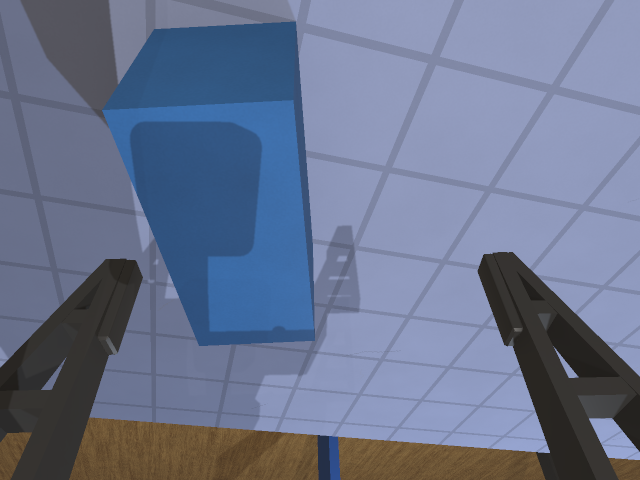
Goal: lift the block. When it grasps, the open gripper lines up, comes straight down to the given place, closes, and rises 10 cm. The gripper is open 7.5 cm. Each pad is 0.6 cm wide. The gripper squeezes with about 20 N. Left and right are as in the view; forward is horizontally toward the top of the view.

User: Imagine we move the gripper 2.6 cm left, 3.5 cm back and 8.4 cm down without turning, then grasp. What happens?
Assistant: It's held firmly, and lifts cleanly.

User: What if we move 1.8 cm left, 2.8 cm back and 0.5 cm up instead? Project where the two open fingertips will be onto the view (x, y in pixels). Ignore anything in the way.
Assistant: (92, 358) and (388, 352)

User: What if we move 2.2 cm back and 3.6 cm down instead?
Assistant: (188, 230) and (429, 226)

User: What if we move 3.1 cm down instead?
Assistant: (169, 182) and (448, 178)

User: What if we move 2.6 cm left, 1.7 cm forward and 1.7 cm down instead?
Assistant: (18, 162) and (360, 157)

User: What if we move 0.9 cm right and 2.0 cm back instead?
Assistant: (198, 320) and (496, 314)
